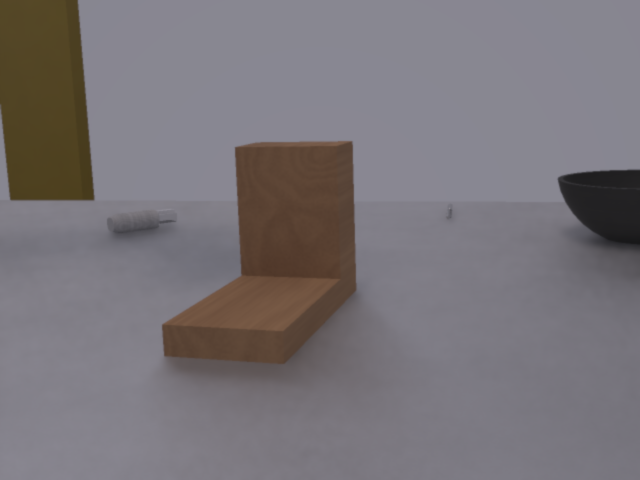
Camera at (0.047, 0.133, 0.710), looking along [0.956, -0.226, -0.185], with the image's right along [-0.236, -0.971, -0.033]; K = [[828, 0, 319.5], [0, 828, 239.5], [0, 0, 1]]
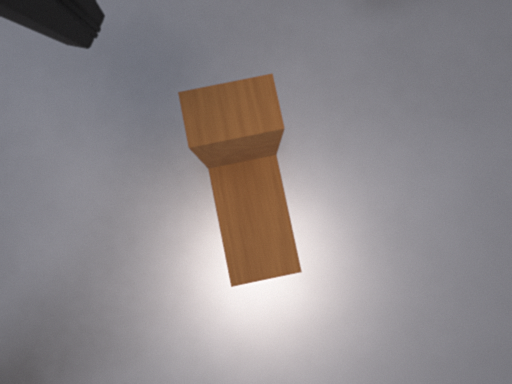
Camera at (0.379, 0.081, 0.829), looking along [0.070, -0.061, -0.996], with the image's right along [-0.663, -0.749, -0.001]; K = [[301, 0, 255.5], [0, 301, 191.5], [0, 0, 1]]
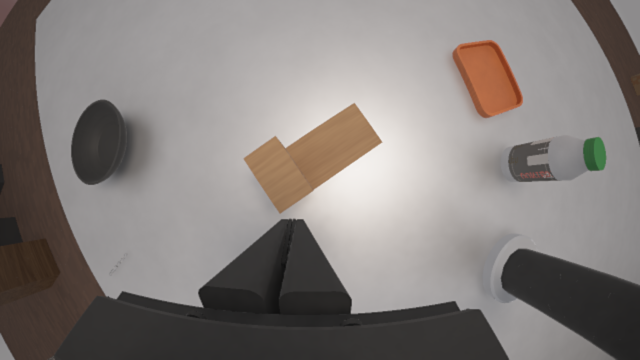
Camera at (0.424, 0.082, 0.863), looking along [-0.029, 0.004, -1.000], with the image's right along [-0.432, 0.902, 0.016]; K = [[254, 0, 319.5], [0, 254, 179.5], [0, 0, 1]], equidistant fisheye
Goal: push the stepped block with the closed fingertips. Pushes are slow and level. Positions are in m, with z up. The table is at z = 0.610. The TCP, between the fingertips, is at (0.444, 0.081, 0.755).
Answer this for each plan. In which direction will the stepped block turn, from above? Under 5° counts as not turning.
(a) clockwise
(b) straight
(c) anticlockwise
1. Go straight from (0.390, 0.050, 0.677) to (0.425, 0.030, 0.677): c
